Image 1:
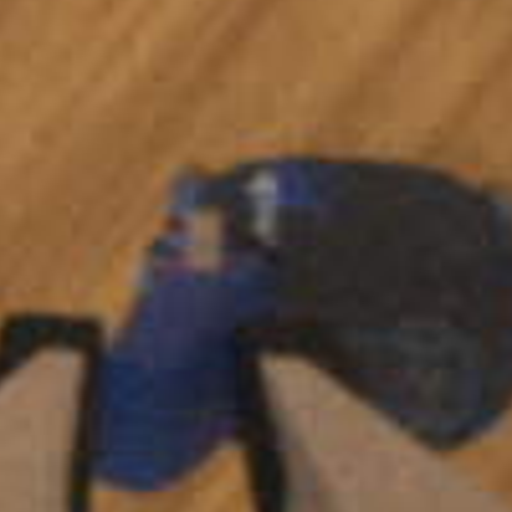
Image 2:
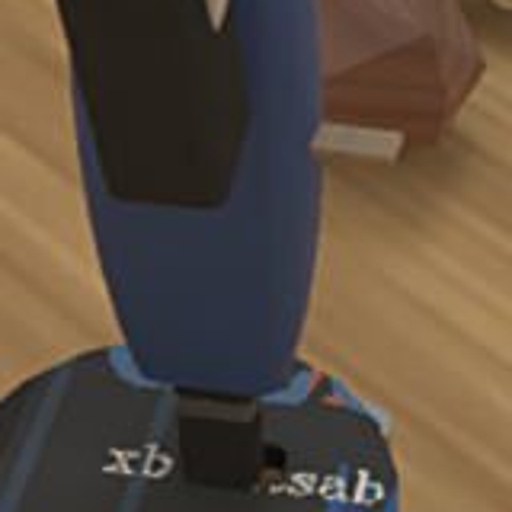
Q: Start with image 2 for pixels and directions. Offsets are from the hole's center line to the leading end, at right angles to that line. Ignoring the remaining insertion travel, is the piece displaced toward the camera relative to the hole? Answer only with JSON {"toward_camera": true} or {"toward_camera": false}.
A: {"toward_camera": true}

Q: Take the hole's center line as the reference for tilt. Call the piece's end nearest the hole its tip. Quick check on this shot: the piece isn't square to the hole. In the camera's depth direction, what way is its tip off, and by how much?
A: Toward the camera, 8°

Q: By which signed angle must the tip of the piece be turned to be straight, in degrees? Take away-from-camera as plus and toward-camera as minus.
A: +8°

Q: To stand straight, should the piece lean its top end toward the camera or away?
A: toward

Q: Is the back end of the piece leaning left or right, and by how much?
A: Right, 4°

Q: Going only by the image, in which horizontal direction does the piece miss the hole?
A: Leftward

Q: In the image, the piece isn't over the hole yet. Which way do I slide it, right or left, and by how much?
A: Right, 1.4 mm

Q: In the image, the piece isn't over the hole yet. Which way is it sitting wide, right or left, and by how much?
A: Left, 1.4 mm
